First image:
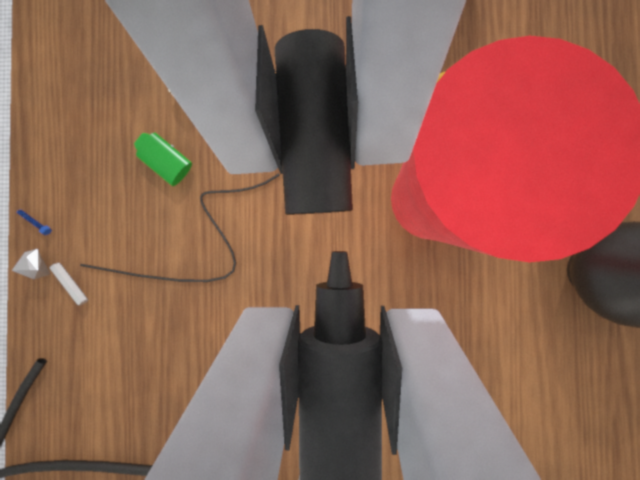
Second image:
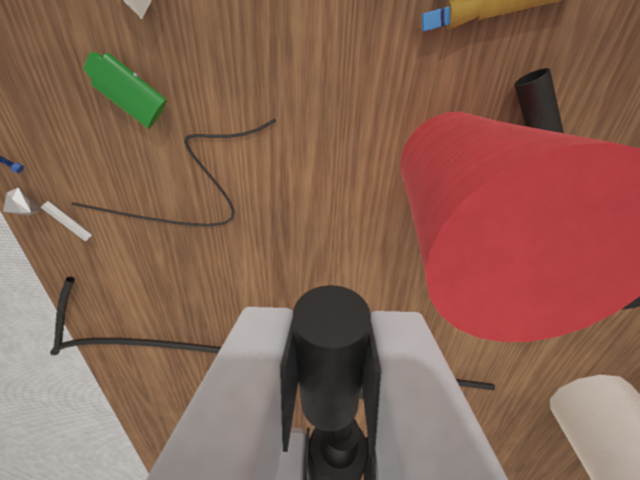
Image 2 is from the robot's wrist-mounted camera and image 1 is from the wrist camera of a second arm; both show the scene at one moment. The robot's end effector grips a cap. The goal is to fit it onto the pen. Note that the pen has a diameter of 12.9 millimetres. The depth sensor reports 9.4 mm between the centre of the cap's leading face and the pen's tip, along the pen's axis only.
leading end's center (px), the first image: (319, 213)
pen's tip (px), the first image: (339, 251)
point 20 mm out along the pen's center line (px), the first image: (339, 168)
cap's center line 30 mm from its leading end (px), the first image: (311, 86)
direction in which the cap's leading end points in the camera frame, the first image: [0.06, 1.00, 0.07]
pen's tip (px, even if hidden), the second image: (343, 418)
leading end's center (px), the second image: (329, 400)
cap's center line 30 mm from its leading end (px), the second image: (331, 337)
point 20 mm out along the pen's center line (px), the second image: (350, 382)
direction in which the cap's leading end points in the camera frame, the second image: [0.01, 0.79, 0.61]
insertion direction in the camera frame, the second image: [-0.04, 0.81, 0.59]
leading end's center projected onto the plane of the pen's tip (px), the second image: (327, 415)
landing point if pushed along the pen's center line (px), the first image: (319, 251)

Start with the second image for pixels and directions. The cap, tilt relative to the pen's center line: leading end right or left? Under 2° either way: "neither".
right

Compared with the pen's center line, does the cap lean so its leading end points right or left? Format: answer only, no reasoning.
right

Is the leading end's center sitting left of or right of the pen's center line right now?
left

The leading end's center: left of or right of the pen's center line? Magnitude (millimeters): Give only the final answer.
left, 4.9 mm

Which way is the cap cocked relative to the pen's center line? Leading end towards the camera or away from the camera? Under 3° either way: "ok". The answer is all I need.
ok

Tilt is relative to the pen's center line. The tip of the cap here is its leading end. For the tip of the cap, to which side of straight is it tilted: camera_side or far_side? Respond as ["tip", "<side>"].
["tip", "far_side"]

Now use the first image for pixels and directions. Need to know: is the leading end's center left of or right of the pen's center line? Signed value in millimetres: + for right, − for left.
-4.9

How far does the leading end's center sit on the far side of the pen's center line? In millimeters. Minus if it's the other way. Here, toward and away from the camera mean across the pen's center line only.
0.5
